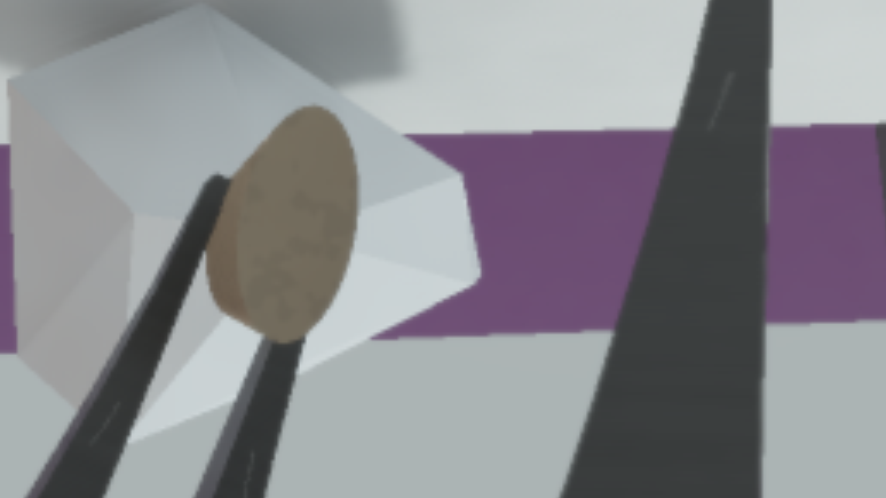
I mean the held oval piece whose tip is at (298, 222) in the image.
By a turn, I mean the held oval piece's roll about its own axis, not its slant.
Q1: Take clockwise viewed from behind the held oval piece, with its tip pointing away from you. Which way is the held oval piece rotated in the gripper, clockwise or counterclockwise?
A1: Clockwise
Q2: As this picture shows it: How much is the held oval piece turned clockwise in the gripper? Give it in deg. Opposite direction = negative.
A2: -14
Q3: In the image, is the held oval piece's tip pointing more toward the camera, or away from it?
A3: Toward
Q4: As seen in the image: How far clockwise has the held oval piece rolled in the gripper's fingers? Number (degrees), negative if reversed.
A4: -14
